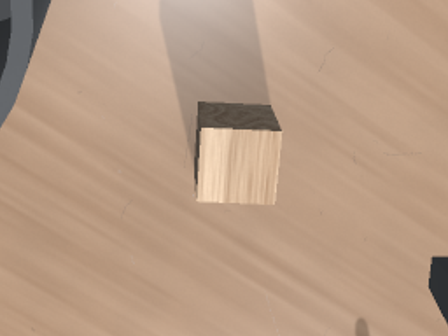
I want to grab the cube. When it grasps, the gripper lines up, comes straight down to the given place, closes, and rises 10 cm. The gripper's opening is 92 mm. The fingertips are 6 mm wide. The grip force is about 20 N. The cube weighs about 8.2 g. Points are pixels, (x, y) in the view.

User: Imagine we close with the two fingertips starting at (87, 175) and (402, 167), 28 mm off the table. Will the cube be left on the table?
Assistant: Yes
